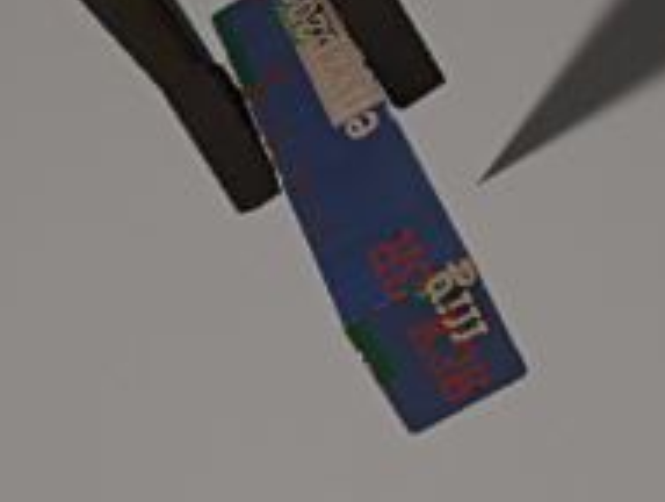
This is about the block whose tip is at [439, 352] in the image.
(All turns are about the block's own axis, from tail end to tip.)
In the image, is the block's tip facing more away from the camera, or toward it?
Toward
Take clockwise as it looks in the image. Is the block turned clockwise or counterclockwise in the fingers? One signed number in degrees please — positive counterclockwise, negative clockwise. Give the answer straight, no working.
-5.3
